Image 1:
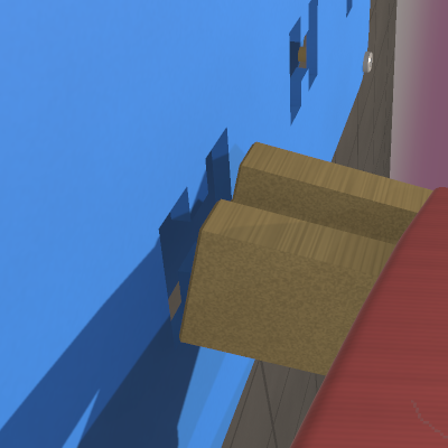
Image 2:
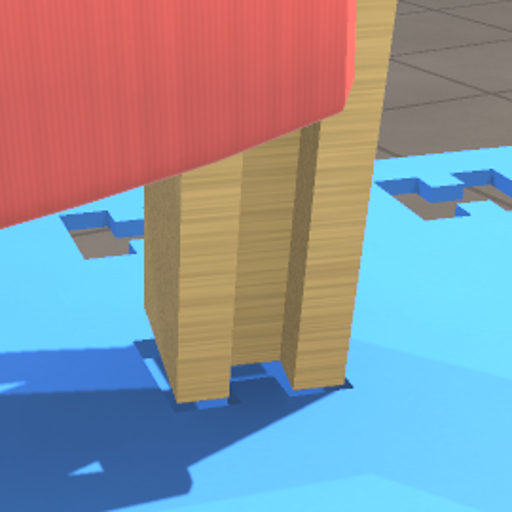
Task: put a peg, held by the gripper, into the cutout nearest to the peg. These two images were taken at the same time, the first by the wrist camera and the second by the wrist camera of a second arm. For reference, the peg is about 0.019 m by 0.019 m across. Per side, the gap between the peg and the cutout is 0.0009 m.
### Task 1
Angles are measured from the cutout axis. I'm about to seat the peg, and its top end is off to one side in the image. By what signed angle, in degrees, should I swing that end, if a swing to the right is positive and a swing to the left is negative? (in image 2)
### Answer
-3°
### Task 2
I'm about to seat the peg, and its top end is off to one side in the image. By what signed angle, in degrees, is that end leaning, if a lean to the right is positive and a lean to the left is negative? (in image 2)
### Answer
3°
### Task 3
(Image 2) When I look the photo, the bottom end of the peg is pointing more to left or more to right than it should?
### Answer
left
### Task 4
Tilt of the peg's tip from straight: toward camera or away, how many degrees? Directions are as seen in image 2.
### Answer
Away, 11°
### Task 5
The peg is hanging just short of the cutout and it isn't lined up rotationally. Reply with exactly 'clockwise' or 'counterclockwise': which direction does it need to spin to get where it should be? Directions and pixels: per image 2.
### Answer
counterclockwise
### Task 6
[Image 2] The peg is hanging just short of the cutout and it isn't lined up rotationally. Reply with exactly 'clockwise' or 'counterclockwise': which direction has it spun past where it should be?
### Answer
clockwise
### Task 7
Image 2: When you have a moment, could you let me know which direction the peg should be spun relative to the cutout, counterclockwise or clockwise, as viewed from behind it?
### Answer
Counterclockwise
